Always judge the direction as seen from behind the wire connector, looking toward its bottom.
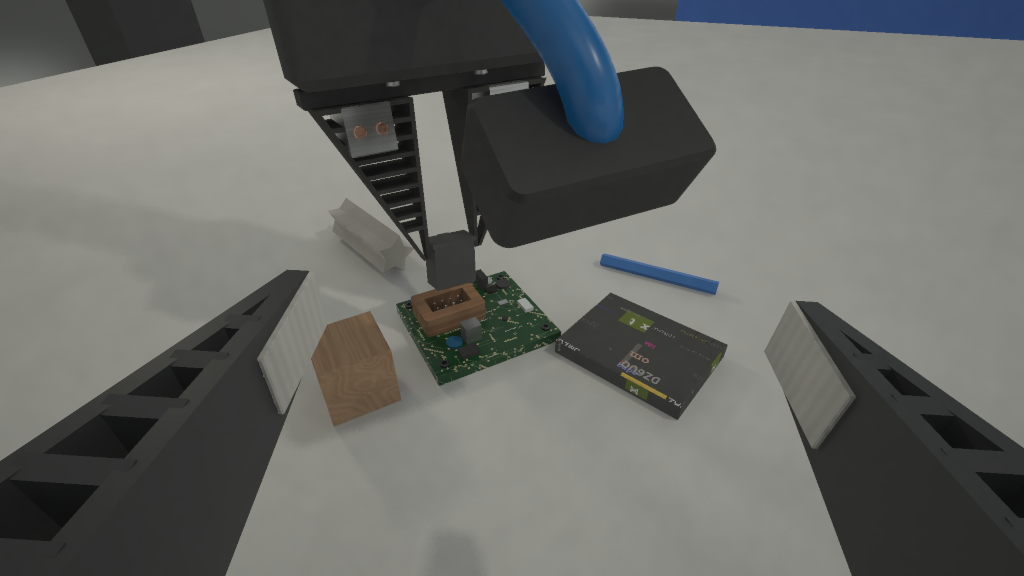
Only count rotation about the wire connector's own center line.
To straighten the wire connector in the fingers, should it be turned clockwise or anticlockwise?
Clockwise
